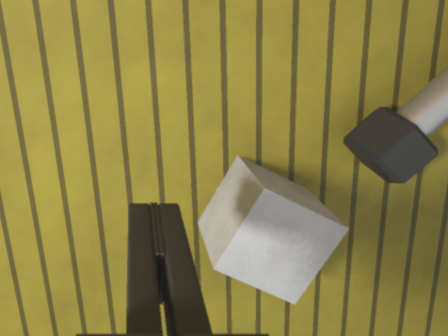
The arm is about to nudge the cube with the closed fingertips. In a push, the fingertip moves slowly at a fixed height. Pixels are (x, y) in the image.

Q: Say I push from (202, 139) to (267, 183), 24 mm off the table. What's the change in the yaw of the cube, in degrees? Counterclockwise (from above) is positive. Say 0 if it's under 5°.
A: -29

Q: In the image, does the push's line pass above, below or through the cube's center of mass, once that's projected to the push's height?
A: Above it

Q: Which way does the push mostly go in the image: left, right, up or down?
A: right
